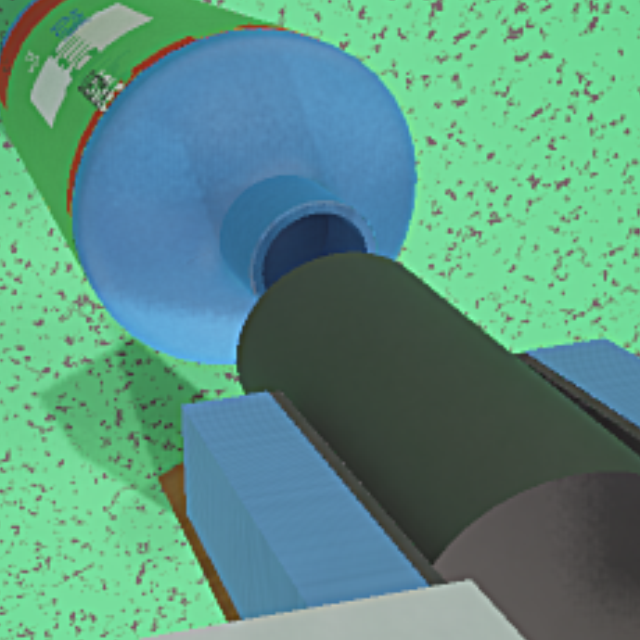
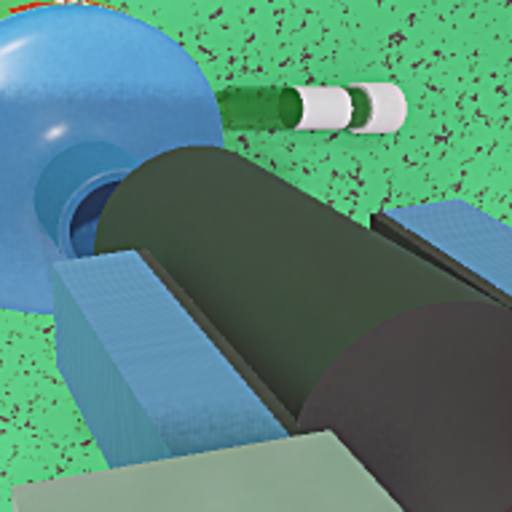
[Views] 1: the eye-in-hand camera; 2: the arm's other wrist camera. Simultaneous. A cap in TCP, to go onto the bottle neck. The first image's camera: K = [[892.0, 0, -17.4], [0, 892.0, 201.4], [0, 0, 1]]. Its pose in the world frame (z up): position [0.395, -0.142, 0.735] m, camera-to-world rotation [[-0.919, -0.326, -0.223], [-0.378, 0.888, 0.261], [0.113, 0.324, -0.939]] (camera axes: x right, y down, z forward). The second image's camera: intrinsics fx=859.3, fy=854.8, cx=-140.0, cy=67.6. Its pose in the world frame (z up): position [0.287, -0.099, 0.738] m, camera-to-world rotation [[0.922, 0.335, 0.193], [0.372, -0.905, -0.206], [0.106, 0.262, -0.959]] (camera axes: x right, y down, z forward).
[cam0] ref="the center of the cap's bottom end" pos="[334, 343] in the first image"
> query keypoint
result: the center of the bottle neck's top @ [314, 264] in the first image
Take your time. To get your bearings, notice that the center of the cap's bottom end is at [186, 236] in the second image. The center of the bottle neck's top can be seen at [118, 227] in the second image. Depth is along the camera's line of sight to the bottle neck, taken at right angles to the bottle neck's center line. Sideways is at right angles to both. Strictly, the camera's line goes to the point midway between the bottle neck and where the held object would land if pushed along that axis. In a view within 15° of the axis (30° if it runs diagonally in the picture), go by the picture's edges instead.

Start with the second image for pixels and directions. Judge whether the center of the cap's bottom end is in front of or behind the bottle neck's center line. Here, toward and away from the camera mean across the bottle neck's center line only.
in front
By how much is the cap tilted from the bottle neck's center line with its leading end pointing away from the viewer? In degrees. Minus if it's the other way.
0
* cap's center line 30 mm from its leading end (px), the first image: [542, 577]
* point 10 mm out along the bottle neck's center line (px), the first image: [363, 304]
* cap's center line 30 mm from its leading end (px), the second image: [407, 419]
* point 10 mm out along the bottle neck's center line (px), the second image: [157, 270]
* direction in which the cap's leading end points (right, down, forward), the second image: [-0.13, -0.23, 0.97]
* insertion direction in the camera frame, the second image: [-0.11, -0.26, 0.96]
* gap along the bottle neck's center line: 10.3 mm
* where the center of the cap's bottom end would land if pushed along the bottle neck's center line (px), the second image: [143, 195]
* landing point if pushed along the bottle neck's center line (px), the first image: [287, 298]
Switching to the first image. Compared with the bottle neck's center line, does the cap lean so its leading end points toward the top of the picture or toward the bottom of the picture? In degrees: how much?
up, 3°
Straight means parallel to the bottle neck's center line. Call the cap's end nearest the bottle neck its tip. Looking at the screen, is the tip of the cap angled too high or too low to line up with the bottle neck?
Too high
